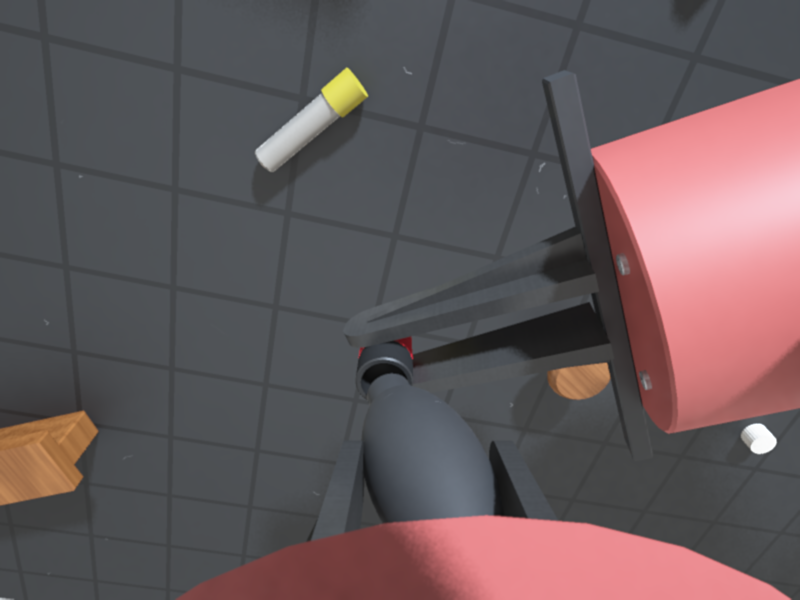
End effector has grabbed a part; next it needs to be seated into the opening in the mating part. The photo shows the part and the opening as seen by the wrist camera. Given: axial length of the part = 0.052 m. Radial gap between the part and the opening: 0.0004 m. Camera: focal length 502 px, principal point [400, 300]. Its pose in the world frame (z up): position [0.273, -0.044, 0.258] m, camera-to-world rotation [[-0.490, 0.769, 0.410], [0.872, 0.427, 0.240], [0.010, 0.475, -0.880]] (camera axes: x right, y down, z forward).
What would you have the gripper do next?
Swing the part's rear end 18° left, pivoting on its tip. Move the part 1 mm left and 2 mm to the near side. Then push it straight in.
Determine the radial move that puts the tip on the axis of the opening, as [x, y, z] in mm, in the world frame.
[-0.8, -1.7, -0.1]
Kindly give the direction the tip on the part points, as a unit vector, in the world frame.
[0.18, -0.23, -0.96]
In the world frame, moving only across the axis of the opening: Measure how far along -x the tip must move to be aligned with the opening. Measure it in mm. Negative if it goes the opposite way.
1
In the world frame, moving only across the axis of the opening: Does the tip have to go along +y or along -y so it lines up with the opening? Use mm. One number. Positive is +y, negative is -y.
-2
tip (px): [388, 391]
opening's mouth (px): [384, 382]
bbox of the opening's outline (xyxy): [360, 362, 407, 402]
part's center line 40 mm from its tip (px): [441, 502]
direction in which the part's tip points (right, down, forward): [-0.30, -0.42, 0.86]
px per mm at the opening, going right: 3.6
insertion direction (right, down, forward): [0.00, -0.44, 0.90]
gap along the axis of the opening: 2 mm
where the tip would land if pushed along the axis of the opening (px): [388, 387]
